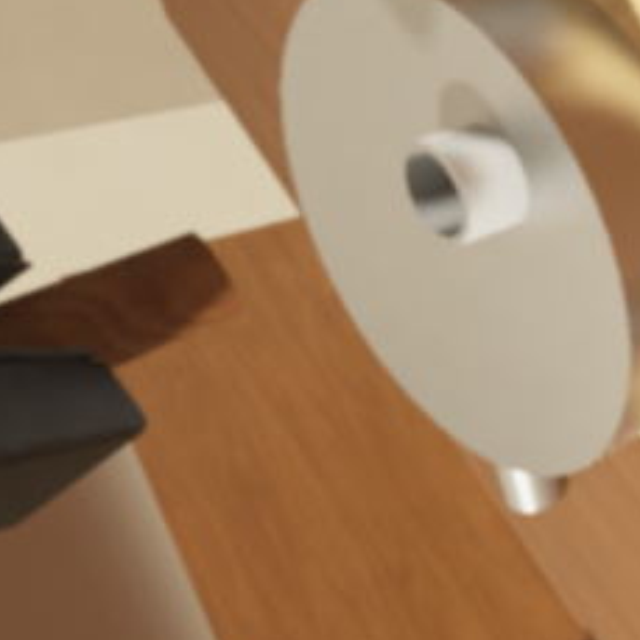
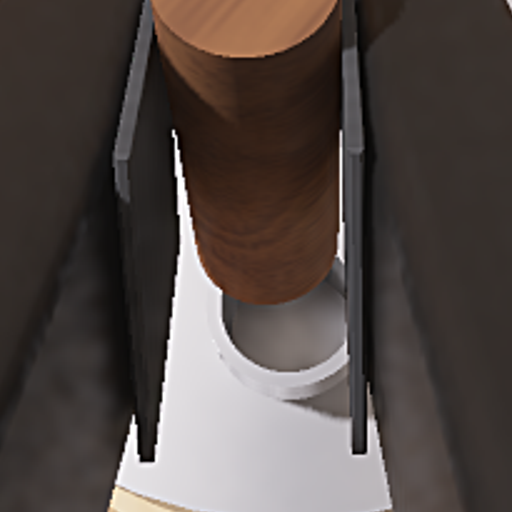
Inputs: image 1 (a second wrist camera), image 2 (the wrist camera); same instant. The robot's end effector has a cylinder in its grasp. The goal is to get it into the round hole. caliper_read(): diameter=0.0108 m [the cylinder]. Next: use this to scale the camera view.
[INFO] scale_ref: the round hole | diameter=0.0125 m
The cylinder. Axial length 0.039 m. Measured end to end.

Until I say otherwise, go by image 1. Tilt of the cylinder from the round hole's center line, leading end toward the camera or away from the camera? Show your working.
If it were straight, the cylinder would be seen about 71° from end-on
It's seen about 80° from end-on
Its rear end leans 80 - 71 = 9° away from the camera, so its leading end points toward the camera
Answer: toward
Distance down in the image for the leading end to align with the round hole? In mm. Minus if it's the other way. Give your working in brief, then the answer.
Leading end at [216, 273], round hole at [433, 194]
Gap along the axis ≈ 29.3 mm
Pushed straight in, it lands at [437, 200]
Its miss has a component of 6.6 px down in the image
Scale that way ≈ 7.57 px/mm
Offset = 6.6 / 7.57 = 0.9 mm
Answer: -0.9
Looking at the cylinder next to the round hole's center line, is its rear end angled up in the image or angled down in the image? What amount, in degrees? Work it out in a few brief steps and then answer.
Leading end at [216, 273]
10 mm back along its center line: [122, 310]
If it were straight, that would be at [122, 304]
The difference has a component of 6.3 px down in the image
At about 9.48 px/mm, that's 6.3 / 9.48 = 0.7 mm
Its rear end leans asin(0.7 / 10) = 4° that way, so its leading end points up in the image
Answer: down, 4 degrees
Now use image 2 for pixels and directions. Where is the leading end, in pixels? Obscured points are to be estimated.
[267, 237]
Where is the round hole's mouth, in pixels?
[289, 304]
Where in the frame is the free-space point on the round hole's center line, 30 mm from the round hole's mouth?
[279, 236]
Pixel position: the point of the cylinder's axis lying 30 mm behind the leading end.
[251, 51]
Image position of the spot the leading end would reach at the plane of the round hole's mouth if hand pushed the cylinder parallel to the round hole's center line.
[279, 303]
